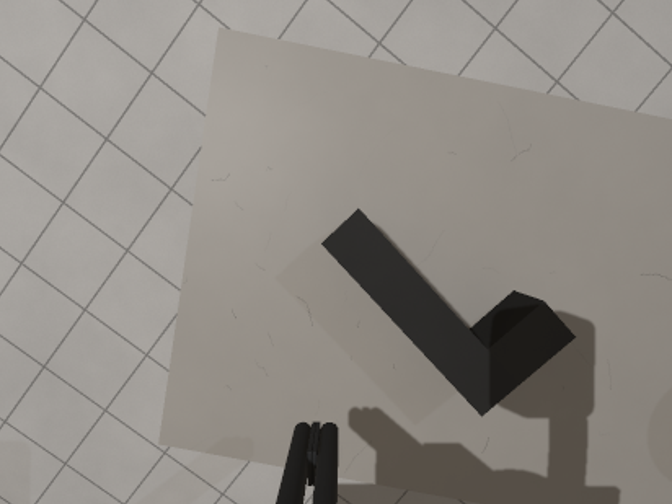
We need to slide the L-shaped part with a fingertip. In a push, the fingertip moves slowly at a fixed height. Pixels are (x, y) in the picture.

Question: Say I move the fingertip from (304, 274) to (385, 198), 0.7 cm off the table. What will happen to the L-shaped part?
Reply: It slides, and turns clockwise by about 30° (seen from above).
